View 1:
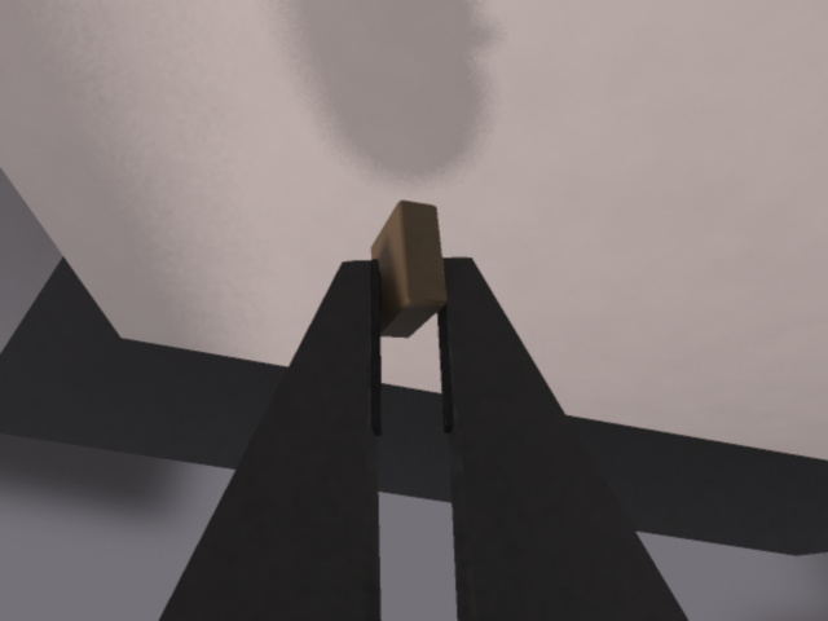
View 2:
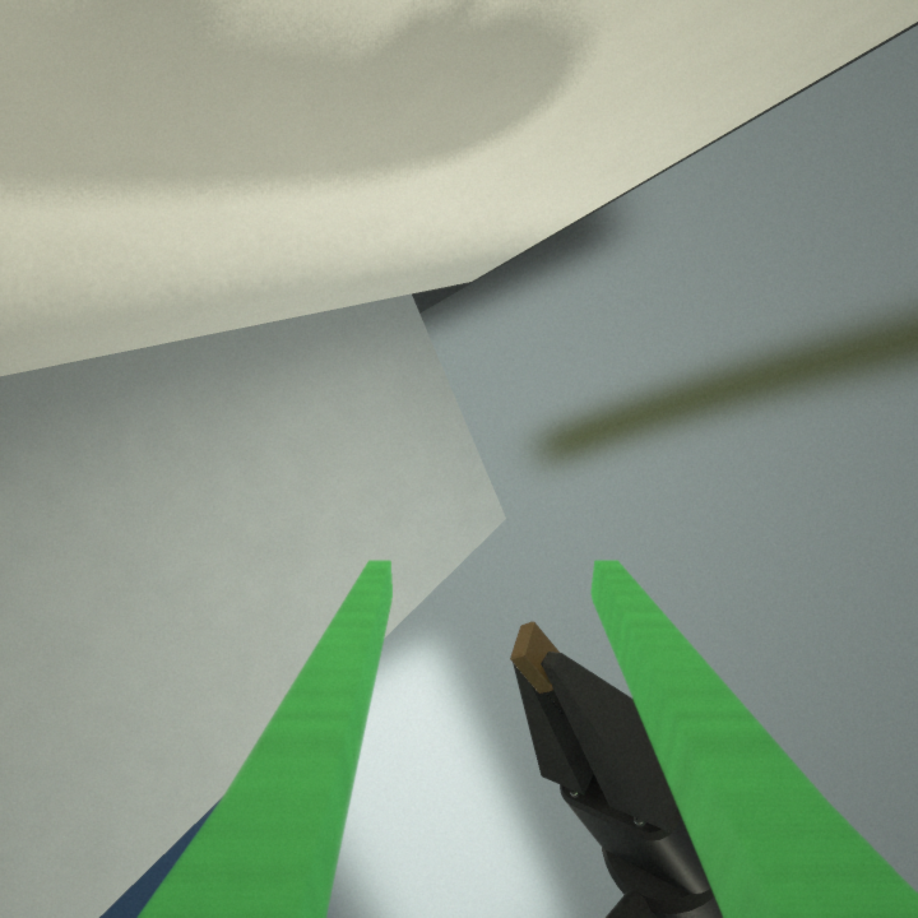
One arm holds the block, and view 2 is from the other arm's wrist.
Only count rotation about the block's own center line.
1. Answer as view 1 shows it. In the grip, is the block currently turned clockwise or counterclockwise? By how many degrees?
Clockwise, 22 deg
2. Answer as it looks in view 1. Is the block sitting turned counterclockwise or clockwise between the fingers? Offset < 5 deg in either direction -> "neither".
Clockwise
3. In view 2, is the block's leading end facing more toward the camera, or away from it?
Toward
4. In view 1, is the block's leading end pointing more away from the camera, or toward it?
Away
